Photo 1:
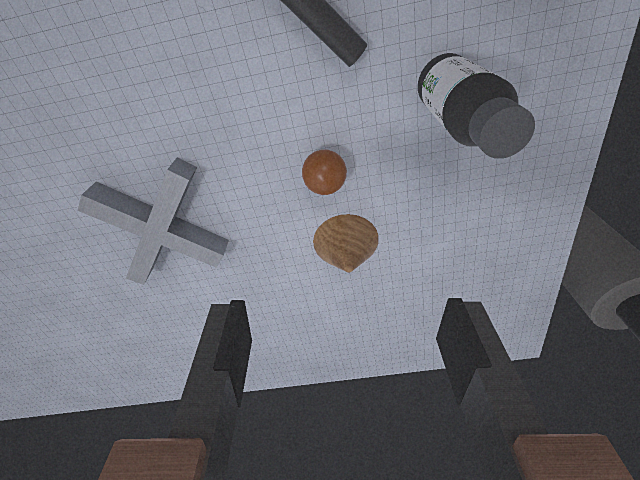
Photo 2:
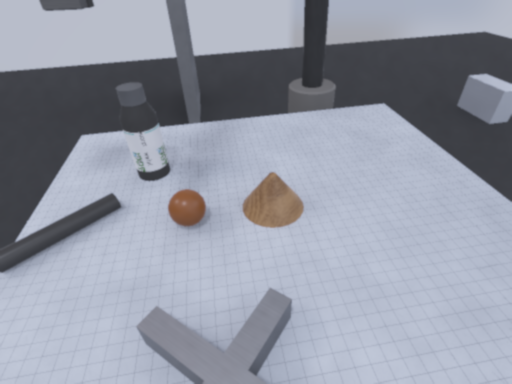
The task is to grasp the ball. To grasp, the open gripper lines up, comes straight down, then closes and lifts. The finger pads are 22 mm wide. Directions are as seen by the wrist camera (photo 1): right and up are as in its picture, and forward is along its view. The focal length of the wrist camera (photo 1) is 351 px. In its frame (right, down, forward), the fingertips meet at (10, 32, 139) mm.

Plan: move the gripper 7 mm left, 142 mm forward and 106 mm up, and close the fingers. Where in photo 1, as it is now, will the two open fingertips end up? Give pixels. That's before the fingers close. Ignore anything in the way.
(276, 146) and (371, 146)

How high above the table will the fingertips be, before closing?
25 mm

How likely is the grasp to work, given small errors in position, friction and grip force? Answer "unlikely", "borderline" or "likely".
unlikely

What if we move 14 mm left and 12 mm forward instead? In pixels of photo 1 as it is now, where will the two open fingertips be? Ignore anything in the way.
(220, 314) and (398, 313)

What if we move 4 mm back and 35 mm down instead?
(246, 413) and (444, 411)

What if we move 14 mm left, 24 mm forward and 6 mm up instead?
(229, 295) and (393, 293)

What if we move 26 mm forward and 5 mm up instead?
(260, 297) and (421, 295)
